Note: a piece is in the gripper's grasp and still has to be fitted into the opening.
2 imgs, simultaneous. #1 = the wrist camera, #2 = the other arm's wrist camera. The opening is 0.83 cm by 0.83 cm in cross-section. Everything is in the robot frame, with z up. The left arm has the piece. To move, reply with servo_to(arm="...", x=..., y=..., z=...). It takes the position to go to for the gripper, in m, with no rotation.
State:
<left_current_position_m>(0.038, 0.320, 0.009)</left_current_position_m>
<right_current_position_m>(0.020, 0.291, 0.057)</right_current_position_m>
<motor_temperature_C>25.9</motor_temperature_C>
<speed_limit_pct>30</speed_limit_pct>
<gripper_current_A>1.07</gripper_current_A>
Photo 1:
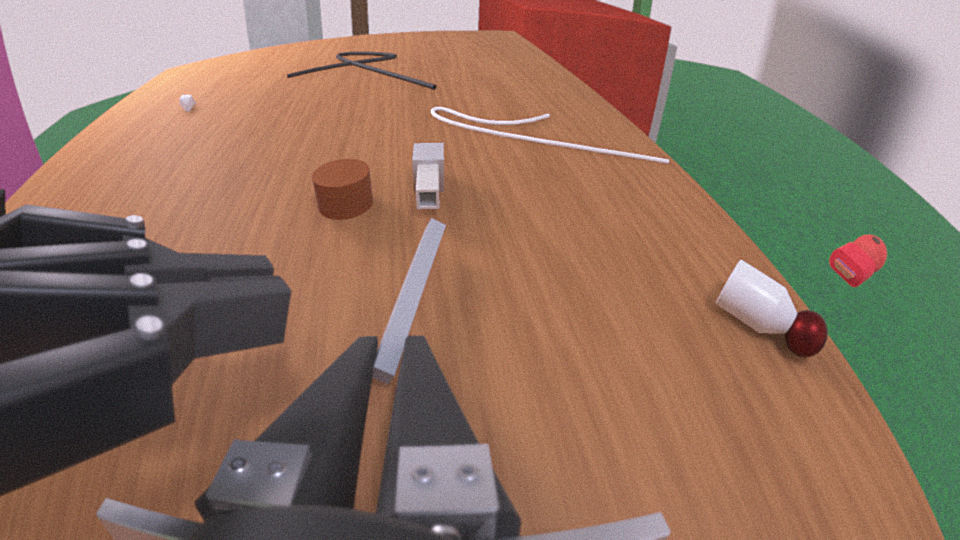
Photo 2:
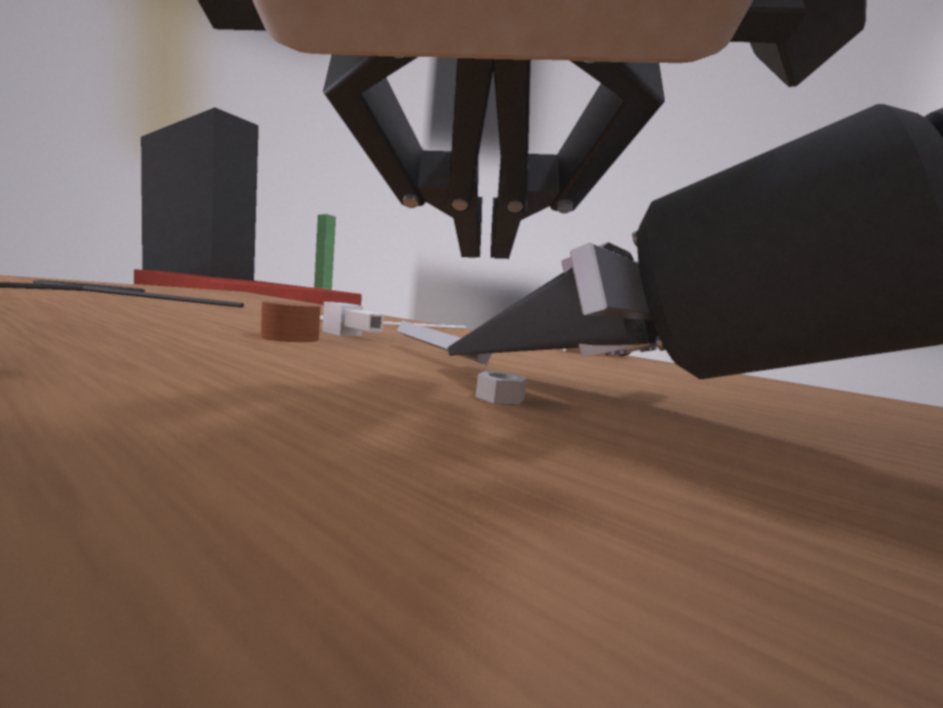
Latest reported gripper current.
1.07 A
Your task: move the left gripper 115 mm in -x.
servo_to(arm="left", x=-0.077, y=0.320, z=0.009)
